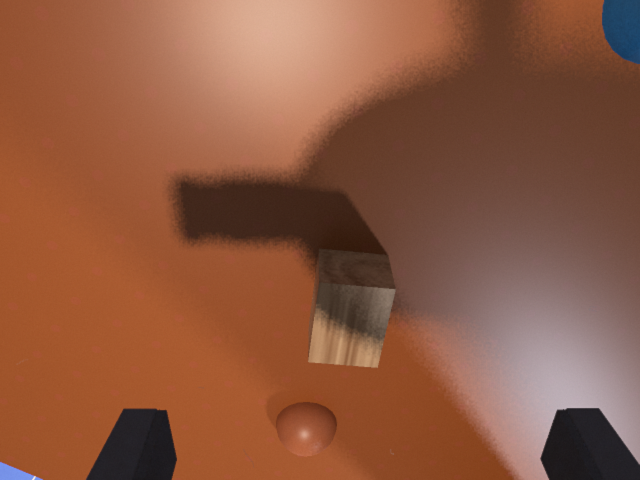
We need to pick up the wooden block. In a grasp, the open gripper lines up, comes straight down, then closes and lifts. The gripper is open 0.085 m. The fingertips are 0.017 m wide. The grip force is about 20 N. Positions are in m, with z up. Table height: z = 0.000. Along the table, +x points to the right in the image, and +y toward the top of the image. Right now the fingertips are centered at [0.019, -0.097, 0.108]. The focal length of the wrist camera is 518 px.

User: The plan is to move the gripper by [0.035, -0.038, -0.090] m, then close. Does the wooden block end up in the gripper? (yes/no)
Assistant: no
